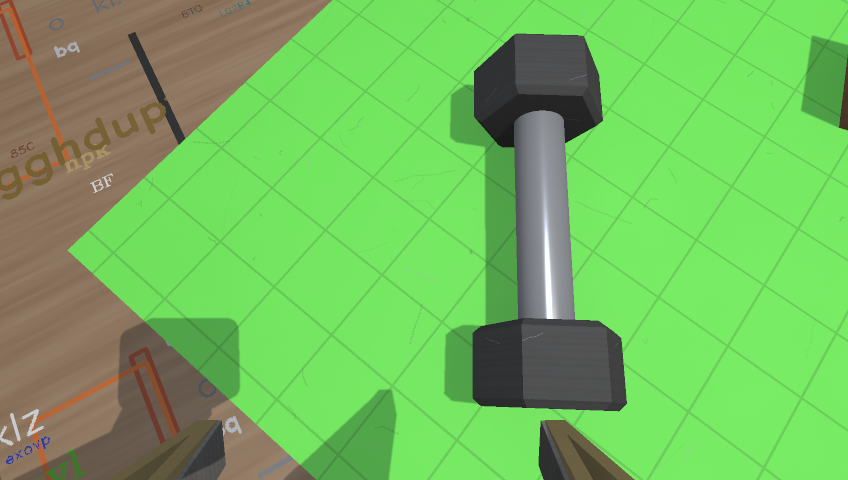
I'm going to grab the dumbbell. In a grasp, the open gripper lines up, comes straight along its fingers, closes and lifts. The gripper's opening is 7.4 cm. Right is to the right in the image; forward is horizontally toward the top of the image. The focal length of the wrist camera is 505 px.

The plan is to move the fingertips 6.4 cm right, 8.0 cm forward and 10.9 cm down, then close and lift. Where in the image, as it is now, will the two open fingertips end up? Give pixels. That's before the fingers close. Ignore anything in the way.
[458, 250] and [609, 250]

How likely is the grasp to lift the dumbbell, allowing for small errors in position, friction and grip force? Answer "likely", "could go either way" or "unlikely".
likely

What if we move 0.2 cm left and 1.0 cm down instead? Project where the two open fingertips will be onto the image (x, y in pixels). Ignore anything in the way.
[232, 439] and [523, 439]

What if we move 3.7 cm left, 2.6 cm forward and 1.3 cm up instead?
[51, 321] and [378, 321]

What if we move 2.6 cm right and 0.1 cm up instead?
[333, 442] and [651, 442]

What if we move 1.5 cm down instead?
[245, 438] and [527, 438]
